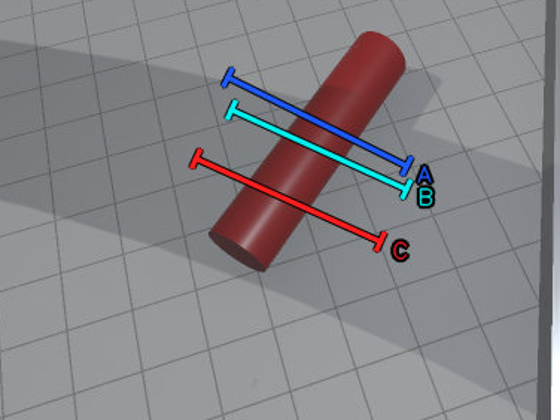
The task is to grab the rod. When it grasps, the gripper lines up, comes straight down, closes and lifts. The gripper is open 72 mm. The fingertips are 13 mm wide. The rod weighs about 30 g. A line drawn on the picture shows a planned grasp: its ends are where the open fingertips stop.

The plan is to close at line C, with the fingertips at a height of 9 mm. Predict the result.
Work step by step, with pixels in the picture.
Open fingertips: [195, 158] and [380, 241]
Way in: clear.
The fingers overlap it by 12 mm from their tips.
Width at the pads: 21 mm
Once gripped, the pads press on it head-on.
Weight: about 30 g
Center of mass: [315, 145], 22 mm horizontally from the middle of where it's gripped
The pads can hold that.
Answer: It's held firmly, and lifts cleanly.
